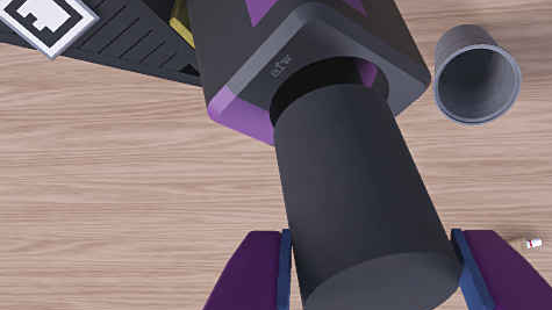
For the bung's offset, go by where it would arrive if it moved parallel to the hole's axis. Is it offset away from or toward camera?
Toward
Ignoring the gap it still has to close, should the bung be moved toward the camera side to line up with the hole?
No
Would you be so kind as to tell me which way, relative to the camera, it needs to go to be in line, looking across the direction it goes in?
Away from the camera
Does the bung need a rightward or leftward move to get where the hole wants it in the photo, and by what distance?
Rightward, 1 mm
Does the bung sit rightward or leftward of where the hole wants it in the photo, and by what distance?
Leftward, 1 mm
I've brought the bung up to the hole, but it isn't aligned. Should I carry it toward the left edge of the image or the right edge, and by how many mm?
The right edge, 1 mm
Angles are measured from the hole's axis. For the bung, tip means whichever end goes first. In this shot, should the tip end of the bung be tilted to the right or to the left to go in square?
It should be tilted to the left.
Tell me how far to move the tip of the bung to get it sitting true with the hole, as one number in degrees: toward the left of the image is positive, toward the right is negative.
2°
